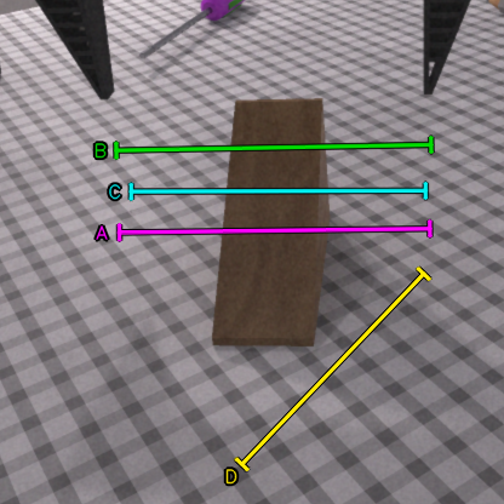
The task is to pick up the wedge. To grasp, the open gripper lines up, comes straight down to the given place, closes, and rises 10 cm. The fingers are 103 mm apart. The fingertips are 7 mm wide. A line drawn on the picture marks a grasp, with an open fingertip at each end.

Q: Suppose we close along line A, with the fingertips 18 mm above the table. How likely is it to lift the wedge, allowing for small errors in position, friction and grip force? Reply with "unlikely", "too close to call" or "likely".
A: likely
